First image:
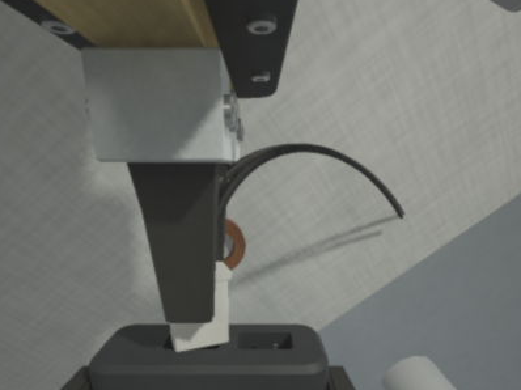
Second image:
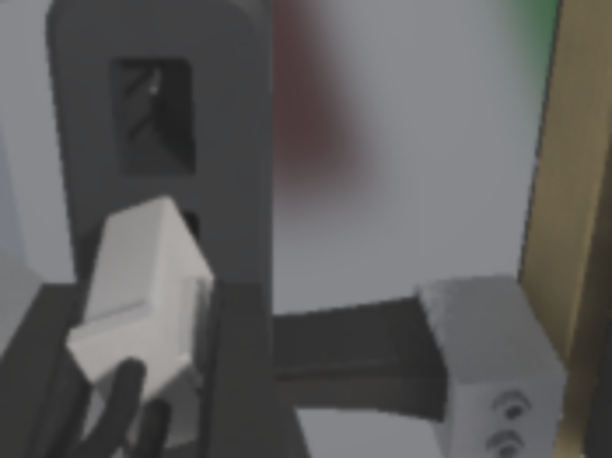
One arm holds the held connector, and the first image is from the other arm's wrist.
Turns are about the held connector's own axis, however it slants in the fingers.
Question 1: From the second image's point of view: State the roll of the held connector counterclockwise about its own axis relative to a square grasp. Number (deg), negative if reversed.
+21.7
